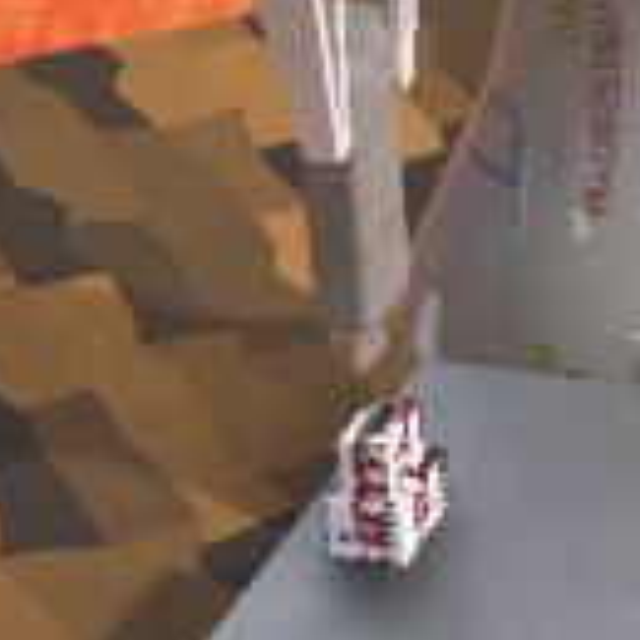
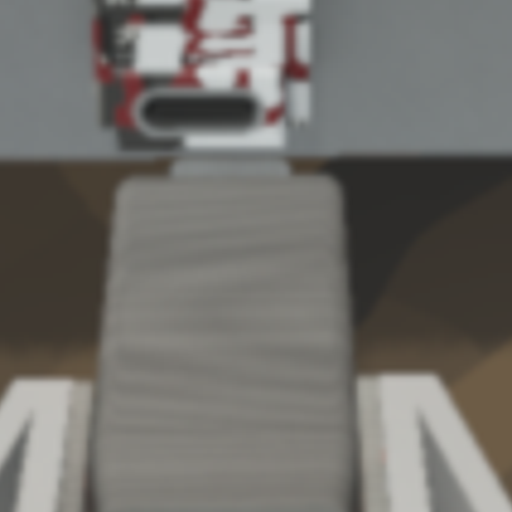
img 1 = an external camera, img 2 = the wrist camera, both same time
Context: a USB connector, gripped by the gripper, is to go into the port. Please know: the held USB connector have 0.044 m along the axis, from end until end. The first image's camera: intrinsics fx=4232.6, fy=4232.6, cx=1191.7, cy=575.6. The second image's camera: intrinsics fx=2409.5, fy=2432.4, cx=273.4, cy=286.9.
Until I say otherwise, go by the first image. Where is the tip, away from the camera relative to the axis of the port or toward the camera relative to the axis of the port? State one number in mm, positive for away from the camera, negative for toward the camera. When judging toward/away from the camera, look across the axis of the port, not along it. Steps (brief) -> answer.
The first image: tip at [367, 357], port at [379, 418]
The second image: tip at [230, 173], port at [199, 112]
Let g be the gap along the axis, d the offset away from the first image's camera, and s the offset to the right in the first image
s ≈ -0.8 mm
In the first image it looks 7.5 mm out along the axis: 0.87 g + 0.49 d = 7.5
In the second image it looks 2.3 mm across the axis (right is positive): -0.89 d - 0.46 s = 2.3
Solving: g = 9.8 mm, d = -2.2 mm
Answer: -2.2
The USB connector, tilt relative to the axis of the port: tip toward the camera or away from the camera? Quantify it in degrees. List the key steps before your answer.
Tip at [367, 357]
20 mm back along its center line: [355, 210]
If it were straight, that would be at [355, 210]
The difference has a component of 0.0 px toward the camera
At about 3.77 px/mm, that's 0.0 / 3.77 = 0.0 mm
Its back end leans asin(0.0 / 20) = 0° that way
Answer: 0 degrees
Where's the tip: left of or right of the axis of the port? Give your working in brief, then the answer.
Tip at [367, 357], port at [379, 418]
Gap along the axis ≈ 9.8 mm
Pushed straight in, it lands at [373, 427]
Its miss has a component of 6.9 px left
Scale that way ≈ 8.25 px/mm
Offset = 6.9 / 8.25 = 0.8 mm
Answer: left
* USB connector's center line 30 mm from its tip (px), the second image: [226, 410]
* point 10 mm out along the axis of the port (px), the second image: [197, 175]
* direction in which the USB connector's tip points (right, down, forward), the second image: [-0.01, -0.49, 0.87]
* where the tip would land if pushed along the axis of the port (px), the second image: [231, 110]
